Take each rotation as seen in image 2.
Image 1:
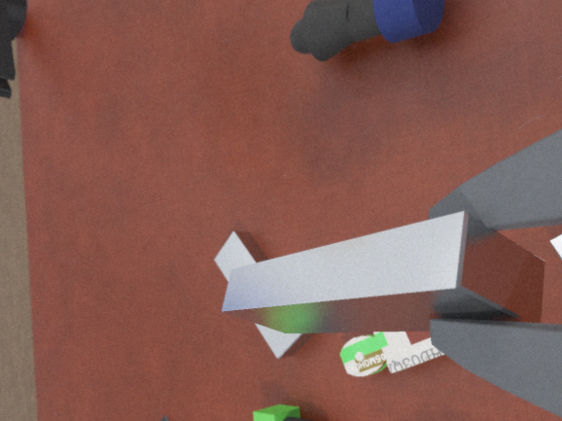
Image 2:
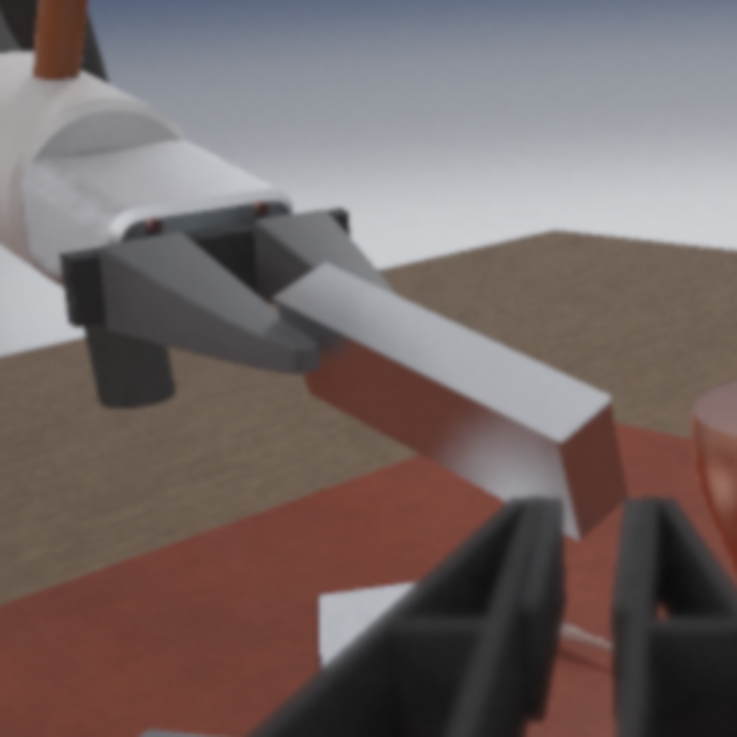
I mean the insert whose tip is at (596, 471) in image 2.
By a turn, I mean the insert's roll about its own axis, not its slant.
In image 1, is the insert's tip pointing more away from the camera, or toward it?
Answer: away
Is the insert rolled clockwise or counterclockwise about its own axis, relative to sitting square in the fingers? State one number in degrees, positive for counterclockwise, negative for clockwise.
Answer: 20
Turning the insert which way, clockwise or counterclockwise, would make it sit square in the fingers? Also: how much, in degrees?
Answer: 20 degrees clockwise
